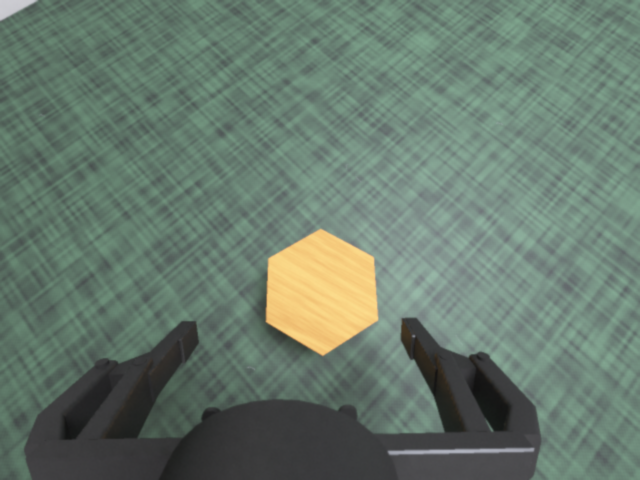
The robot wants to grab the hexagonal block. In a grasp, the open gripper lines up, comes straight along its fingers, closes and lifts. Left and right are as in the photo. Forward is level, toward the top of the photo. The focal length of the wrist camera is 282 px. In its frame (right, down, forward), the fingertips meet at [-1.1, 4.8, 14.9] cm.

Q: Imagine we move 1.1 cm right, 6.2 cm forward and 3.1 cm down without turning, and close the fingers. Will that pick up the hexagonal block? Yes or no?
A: No

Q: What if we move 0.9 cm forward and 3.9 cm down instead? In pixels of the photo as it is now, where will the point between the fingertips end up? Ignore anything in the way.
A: [303, 314]

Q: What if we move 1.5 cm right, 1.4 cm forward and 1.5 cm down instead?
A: [326, 305]
